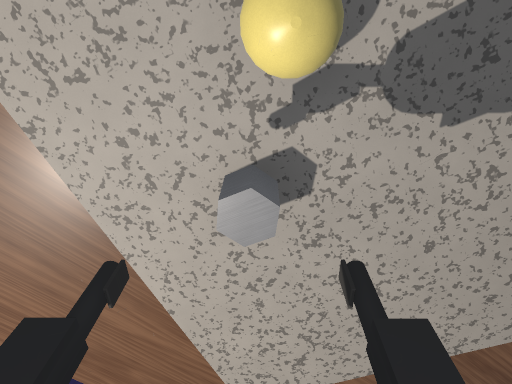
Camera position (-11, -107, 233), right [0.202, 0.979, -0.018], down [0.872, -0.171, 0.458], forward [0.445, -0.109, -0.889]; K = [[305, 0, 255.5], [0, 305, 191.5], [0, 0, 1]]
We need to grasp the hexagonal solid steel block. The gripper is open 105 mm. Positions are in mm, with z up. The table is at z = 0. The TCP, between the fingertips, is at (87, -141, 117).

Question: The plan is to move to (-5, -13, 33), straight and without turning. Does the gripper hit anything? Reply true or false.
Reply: true

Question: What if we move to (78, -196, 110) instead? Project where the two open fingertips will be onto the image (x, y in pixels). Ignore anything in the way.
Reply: (28, 261) and (227, 260)

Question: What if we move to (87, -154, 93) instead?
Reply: (123, 243) and (307, 242)
